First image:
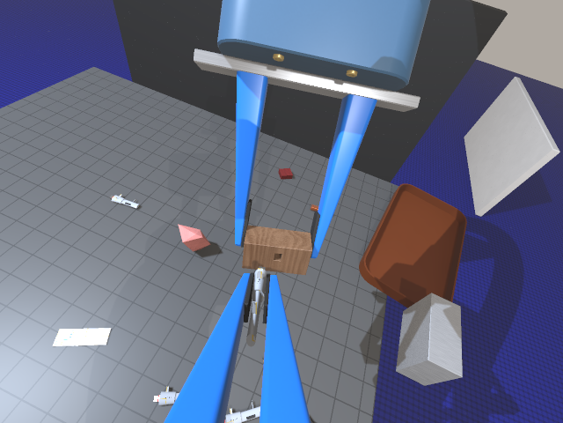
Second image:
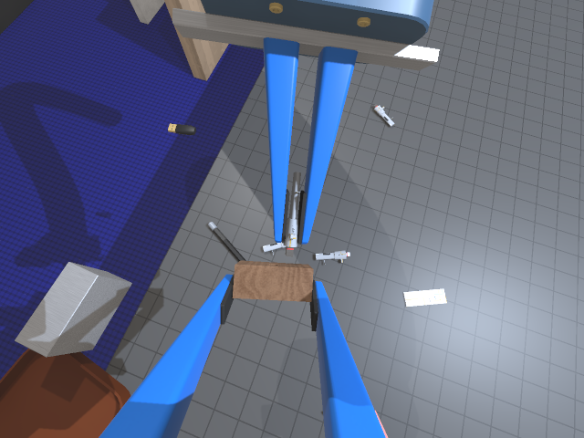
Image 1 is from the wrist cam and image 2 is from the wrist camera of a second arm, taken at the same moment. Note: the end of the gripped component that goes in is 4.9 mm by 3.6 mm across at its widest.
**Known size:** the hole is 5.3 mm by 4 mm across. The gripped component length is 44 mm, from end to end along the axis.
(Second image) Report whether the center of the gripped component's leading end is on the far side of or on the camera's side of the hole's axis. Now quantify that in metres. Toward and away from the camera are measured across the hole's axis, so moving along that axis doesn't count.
far side, 0.007 m
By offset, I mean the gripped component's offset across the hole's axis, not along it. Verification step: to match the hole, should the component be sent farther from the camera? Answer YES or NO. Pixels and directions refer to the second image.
NO
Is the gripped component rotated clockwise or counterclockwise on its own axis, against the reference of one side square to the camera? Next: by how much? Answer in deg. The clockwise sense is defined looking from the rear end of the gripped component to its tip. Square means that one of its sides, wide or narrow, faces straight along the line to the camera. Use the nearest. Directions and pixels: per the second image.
Unclear from this view: somewhere between 25.0 degrees clockwise and 25.0 degrees counterclockwise. A closer look or another angle would help.
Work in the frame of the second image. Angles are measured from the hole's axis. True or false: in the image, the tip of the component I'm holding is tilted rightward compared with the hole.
False
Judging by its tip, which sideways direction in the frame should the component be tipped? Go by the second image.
Right
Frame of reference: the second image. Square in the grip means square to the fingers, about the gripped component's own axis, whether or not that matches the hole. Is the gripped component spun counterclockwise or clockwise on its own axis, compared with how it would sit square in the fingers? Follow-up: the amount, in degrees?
Hard to tell from this view: somewhere between 26.0 degrees clockwise and 11.0 degrees counterclockwise. A closer look or another angle would help.
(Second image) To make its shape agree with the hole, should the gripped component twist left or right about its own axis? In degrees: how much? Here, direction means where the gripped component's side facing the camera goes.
Unclear from this view: probably between 29.0 degrees left and 8.0 degrees right. I'd look again from closer, or from another side.
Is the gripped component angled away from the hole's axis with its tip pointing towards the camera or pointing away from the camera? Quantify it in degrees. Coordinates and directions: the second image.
away, 5.2 degrees
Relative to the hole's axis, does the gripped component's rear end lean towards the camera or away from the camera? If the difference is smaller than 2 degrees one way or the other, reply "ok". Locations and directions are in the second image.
towards
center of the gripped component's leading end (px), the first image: [261, 270]
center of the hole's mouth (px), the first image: [277, 257]
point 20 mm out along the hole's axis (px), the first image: [276, 285]
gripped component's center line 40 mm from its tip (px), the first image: [252, 331]
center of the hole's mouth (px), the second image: [273, 264]
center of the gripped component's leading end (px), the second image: [289, 255]
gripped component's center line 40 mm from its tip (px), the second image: [296, 181]
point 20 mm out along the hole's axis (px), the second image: [275, 225]
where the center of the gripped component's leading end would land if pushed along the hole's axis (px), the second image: [288, 264]
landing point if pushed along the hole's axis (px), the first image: [262, 264]
